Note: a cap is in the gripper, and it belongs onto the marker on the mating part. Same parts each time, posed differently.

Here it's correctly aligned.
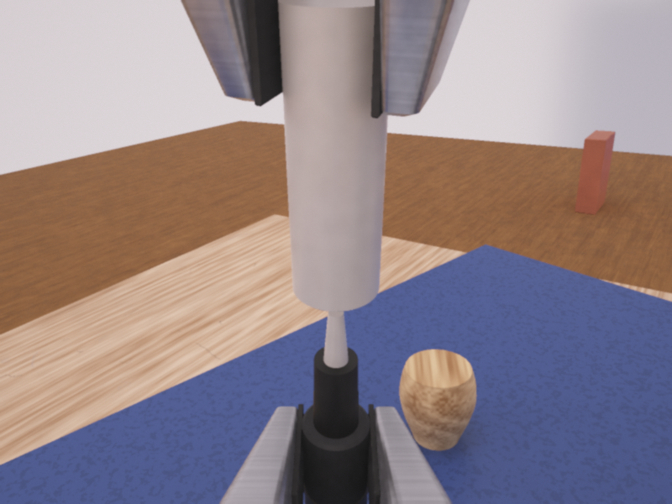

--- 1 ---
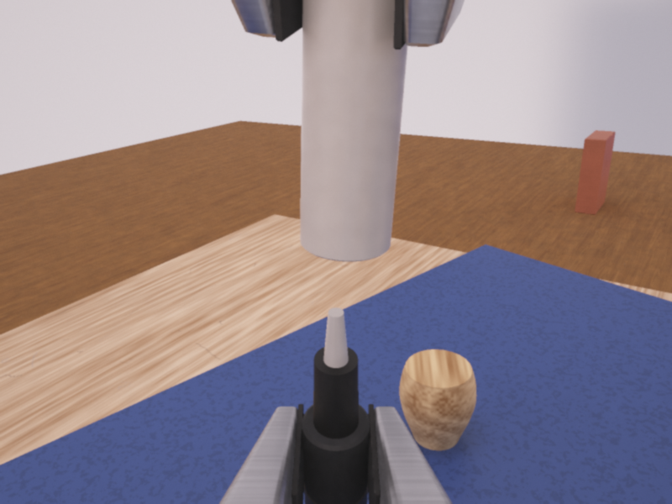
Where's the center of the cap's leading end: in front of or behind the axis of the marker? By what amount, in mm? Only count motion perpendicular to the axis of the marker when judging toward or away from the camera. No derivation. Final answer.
behind, 0.6 mm
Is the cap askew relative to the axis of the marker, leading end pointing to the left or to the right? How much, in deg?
left, 2°
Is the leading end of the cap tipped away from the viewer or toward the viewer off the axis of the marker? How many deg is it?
toward, 7°
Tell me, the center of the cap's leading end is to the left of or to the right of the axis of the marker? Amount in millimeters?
right, 1.4 mm
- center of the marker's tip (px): (336, 312)
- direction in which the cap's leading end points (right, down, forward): [-0.04, 0.91, 0.42]

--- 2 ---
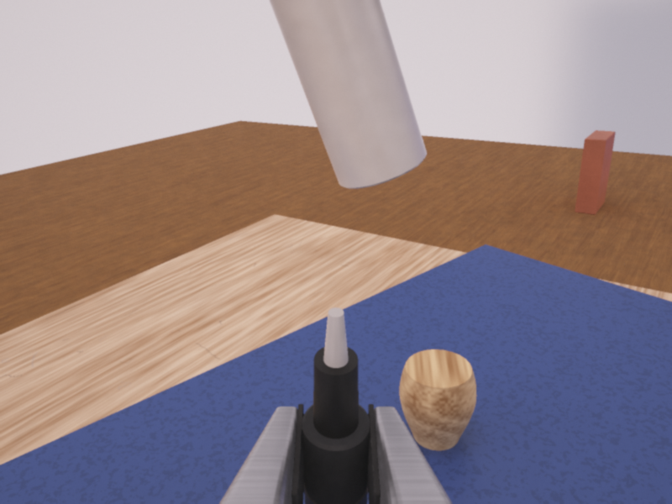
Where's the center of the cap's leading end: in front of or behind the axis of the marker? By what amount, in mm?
behind, 5.6 mm
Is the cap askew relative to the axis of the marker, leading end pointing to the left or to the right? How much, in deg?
right, 21°
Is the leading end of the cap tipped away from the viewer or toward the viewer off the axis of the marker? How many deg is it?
toward, 6°
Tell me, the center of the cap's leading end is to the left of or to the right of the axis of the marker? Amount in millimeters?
right, 6.7 mm
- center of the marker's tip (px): (336, 312)
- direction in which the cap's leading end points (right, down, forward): [0.35, 0.85, 0.39]

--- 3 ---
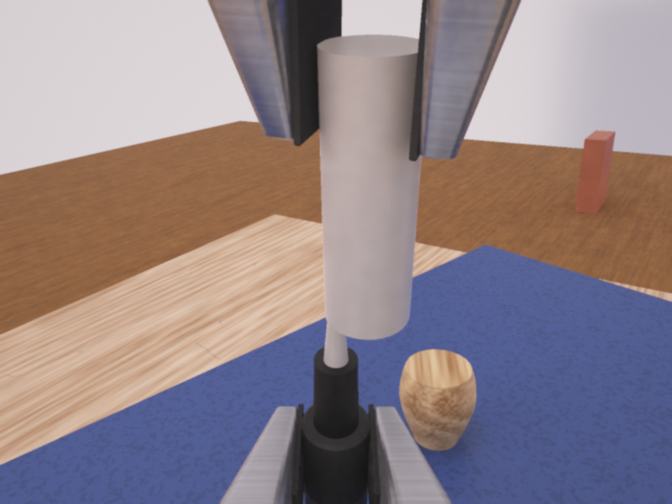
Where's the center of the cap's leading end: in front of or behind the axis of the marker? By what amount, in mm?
in front, 0.3 mm
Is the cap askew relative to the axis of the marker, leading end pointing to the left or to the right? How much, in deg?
right, 1°
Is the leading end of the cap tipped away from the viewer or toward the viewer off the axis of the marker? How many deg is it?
0°
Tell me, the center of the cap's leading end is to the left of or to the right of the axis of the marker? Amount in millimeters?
right, 5.1 mm
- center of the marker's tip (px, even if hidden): (336, 312)
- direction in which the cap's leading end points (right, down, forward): [0.01, 0.85, 0.52]

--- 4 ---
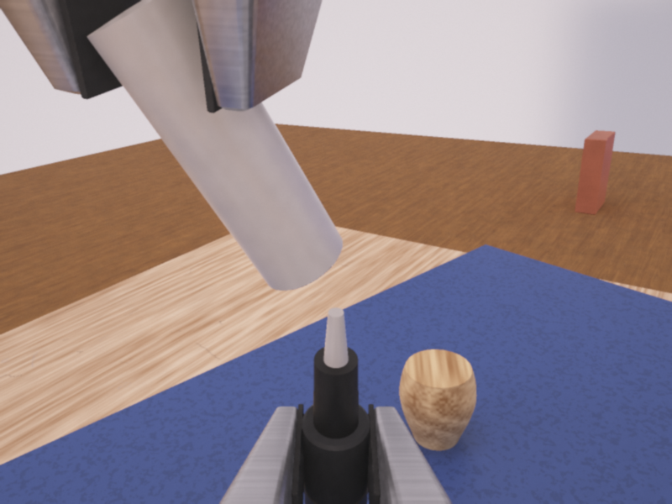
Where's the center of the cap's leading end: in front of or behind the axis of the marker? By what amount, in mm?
behind, 1.8 mm
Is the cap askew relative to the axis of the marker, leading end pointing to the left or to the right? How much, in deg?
right, 26°
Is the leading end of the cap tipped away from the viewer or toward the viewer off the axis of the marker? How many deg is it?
away, 4°
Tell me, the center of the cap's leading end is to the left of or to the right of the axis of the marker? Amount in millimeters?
left, 4.9 mm
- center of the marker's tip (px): (336, 312)
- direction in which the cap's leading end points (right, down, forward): [0.44, 0.72, 0.53]

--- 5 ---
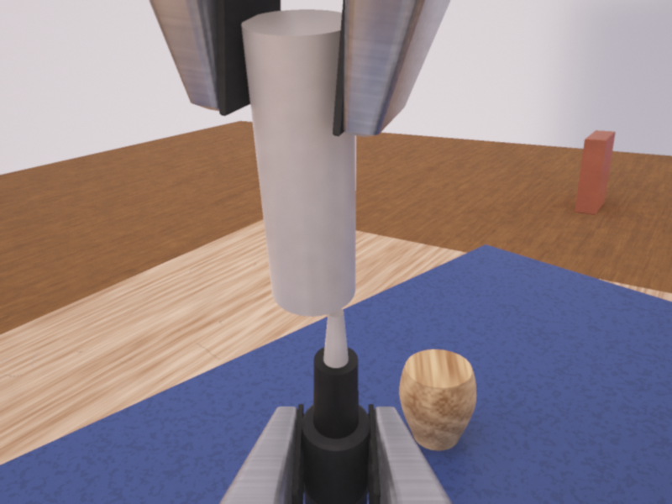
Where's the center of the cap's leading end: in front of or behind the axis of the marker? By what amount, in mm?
behind, 2.4 mm
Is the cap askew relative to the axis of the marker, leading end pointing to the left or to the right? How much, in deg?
right, 1°
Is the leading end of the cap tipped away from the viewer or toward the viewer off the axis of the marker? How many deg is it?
away, 4°
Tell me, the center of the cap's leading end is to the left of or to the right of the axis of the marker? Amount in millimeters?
left, 3.6 mm
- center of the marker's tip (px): (336, 312)
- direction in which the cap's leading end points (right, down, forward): [0.02, 0.82, 0.58]

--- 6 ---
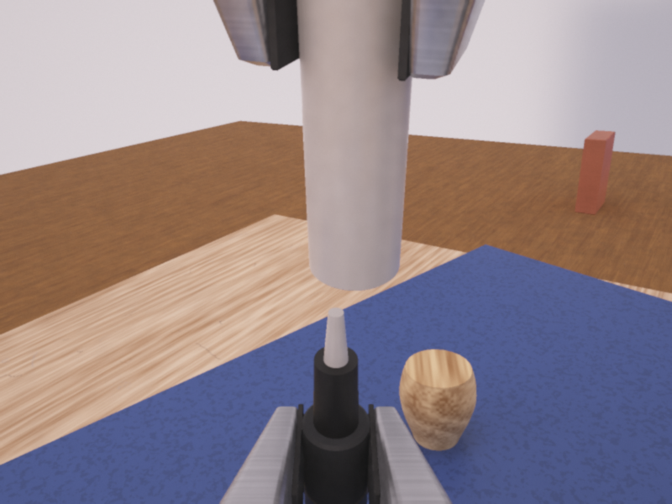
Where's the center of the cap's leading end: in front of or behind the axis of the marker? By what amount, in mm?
in front, 1.0 mm
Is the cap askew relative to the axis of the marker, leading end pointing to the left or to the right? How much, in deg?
right, 1°
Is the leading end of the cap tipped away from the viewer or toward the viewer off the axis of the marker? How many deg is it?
away, 3°
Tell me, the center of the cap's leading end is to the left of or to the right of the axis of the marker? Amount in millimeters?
right, 2.8 mm
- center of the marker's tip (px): (336, 312)
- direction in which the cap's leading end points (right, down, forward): [0.01, 0.83, 0.56]

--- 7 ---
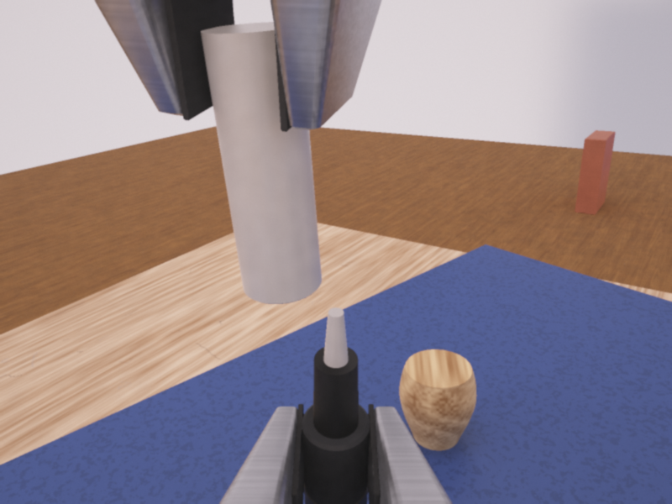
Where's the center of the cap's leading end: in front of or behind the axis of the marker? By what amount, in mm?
behind, 7.9 mm
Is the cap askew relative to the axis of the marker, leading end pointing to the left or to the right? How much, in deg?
right, 3°
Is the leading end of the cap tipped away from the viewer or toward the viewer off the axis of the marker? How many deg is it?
toward, 4°
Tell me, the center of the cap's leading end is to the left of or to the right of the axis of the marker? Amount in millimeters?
left, 8.8 mm
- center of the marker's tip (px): (336, 312)
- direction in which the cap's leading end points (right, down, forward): [0.06, 0.88, 0.47]
